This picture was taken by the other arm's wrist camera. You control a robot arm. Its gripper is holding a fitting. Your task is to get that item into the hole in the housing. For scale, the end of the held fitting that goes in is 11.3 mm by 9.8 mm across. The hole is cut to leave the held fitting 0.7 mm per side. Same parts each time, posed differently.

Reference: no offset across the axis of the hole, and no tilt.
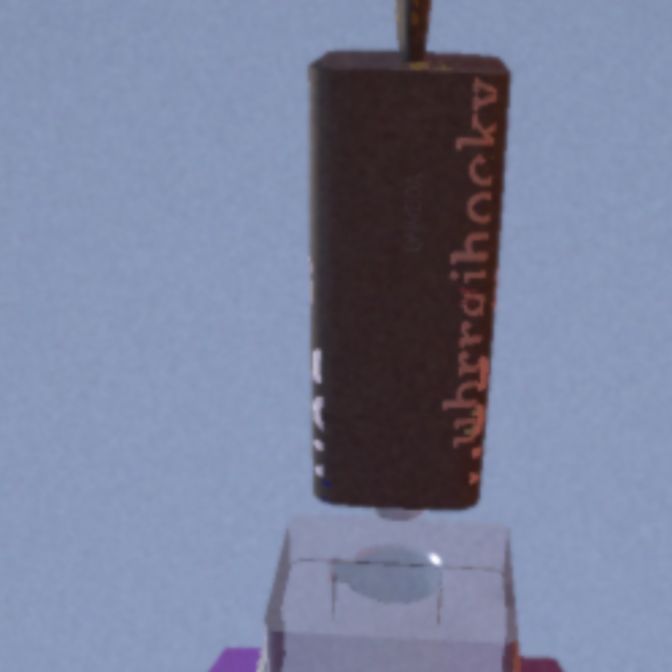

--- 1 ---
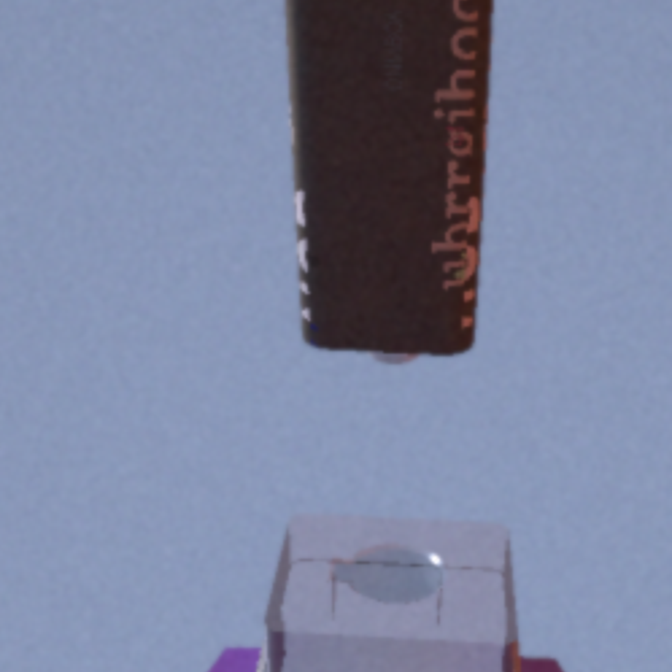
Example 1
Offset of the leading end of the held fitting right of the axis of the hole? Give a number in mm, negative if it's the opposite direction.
-1
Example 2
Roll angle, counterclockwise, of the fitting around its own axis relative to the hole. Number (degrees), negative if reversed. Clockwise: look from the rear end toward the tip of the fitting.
-2
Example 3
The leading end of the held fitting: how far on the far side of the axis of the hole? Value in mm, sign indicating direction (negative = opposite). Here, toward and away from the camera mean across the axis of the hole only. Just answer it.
6
